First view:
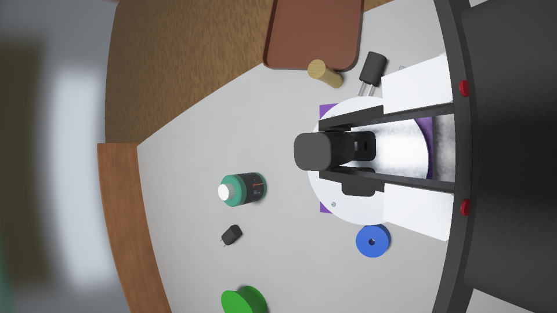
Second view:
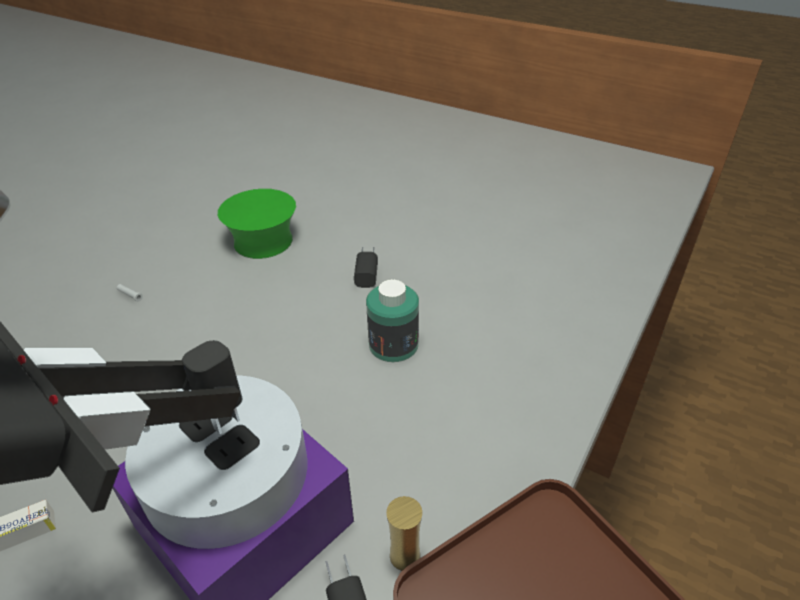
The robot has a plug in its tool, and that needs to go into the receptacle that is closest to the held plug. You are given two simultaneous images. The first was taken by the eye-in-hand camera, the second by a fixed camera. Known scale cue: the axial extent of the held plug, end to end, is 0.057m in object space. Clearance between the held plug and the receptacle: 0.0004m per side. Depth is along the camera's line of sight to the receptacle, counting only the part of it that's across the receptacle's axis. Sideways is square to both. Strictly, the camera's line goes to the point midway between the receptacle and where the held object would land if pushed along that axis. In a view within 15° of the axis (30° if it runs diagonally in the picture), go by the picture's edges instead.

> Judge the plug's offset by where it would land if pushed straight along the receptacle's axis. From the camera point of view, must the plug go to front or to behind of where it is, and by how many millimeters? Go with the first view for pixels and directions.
To front, 1 mm

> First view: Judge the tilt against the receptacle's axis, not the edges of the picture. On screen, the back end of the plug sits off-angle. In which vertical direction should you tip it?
Up

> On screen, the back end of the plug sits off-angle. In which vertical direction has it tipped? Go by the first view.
Down

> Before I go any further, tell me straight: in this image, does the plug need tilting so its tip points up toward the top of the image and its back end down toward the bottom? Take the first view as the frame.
No
